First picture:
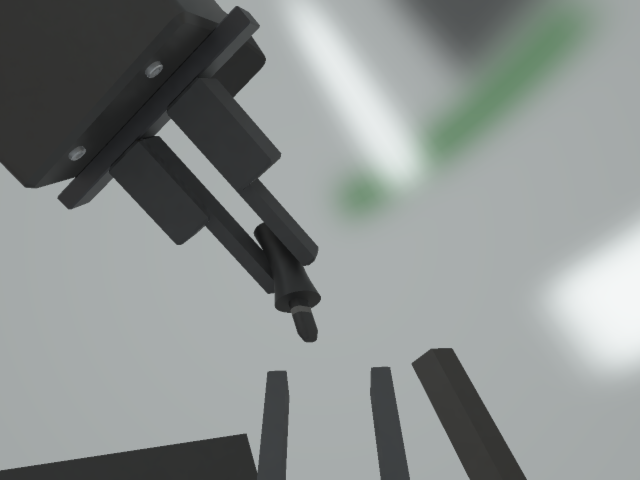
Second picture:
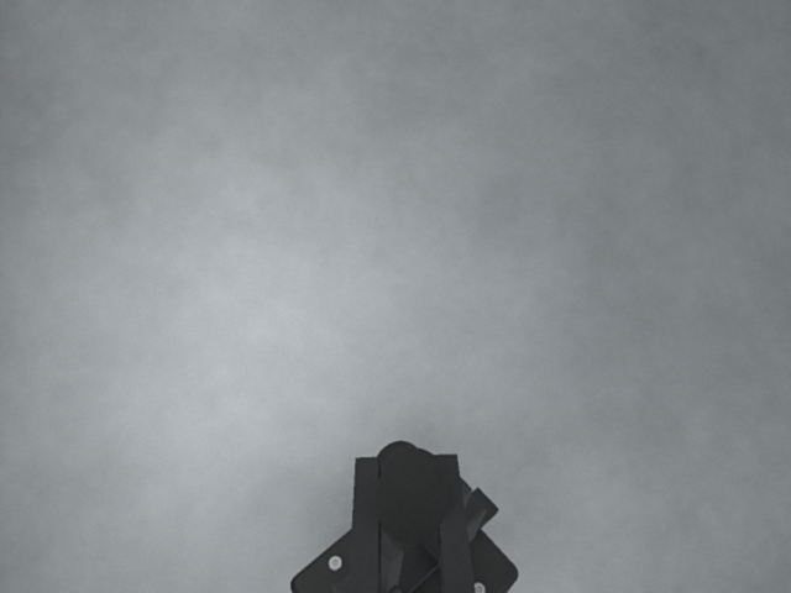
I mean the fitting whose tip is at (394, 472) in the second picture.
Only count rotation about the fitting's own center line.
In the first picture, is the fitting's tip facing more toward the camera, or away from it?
toward
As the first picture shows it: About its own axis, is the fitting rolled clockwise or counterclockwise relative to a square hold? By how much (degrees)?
counterclockwise, 10°
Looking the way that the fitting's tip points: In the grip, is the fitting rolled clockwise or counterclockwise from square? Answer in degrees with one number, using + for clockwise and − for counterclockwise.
10
